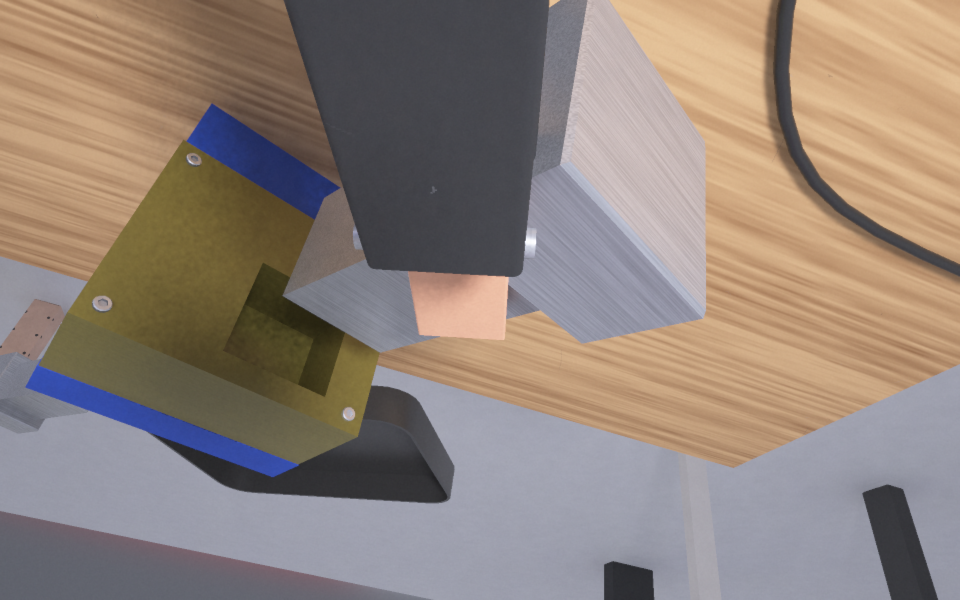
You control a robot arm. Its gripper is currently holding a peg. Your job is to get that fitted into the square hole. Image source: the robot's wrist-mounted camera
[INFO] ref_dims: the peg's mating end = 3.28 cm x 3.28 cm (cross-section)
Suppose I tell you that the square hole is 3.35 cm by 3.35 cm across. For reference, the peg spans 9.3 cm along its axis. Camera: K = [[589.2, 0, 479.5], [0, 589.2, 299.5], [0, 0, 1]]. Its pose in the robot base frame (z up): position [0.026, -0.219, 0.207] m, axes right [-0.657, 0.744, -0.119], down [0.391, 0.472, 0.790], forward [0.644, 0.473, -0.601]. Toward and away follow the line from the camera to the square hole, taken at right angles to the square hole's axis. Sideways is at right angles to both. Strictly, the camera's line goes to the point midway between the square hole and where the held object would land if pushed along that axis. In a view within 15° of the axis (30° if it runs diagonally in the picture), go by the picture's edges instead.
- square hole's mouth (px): (293, 329)
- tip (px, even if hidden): (350, 276)
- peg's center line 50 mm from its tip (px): (478, 222)
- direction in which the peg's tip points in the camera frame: [-0.73, 0.22, 0.65]
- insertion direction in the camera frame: [-0.66, 0.39, 0.64]
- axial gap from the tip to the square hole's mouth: 33 mm
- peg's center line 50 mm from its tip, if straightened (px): (462, 185)
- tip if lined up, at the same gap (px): (346, 287)
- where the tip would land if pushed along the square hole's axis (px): (298, 318)
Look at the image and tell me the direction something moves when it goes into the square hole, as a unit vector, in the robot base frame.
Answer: [1.00, 0.00, 0.00]
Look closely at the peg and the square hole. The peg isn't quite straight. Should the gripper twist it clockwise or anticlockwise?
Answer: clockwise
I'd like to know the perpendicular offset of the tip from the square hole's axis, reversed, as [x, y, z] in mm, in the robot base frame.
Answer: [0.0, -0.2, 4.0]
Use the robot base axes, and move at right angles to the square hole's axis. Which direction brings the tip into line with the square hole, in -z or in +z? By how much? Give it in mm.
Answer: +z, 4 mm
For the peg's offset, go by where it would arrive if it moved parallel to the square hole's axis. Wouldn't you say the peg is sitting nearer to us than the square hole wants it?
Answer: No
